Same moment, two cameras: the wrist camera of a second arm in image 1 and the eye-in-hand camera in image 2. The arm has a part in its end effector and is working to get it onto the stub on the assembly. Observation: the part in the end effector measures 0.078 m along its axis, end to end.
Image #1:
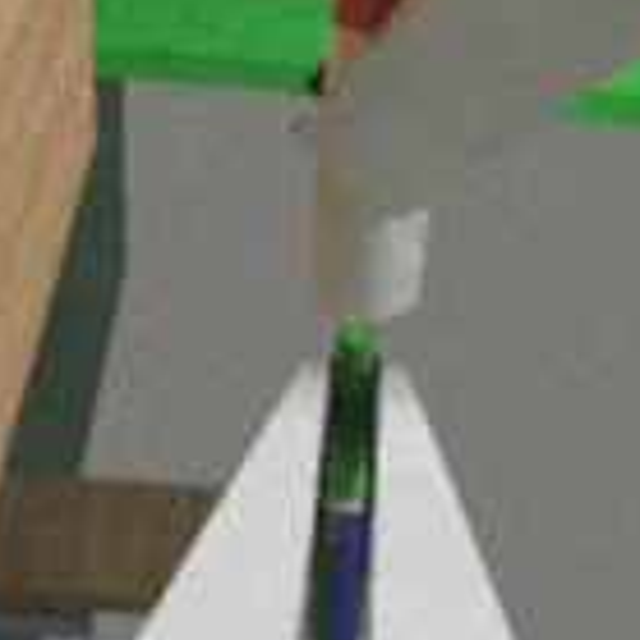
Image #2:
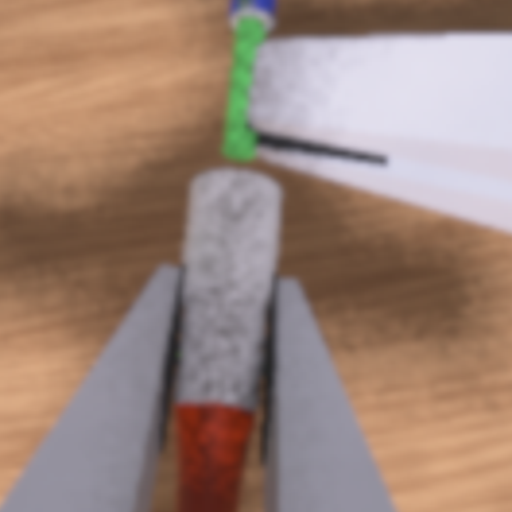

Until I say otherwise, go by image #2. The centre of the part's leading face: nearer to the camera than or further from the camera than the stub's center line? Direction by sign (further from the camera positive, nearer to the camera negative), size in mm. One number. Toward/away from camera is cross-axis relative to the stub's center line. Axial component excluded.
0.0
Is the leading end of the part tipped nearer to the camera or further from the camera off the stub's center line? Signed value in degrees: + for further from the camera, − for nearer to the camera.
0
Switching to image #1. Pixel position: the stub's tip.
(358, 334)
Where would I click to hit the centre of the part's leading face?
(361, 291)
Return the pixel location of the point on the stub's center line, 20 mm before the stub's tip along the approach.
(368, 211)
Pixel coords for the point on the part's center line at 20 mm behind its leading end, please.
(372, 163)
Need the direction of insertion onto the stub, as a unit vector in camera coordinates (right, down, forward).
[-0.05, 0.89, 0.45]
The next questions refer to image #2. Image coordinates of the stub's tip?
(239, 153)
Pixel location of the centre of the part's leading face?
(236, 188)
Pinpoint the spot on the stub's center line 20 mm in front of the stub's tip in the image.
(230, 254)
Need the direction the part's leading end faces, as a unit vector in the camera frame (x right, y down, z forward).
[0.12, -0.87, 0.49]
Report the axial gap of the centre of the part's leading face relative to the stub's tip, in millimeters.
7.3 mm
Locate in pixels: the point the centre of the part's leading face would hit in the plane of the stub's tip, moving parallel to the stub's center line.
(239, 153)
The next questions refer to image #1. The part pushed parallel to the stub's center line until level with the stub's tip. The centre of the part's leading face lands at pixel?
(358, 334)
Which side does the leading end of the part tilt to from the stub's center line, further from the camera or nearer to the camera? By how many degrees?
0°
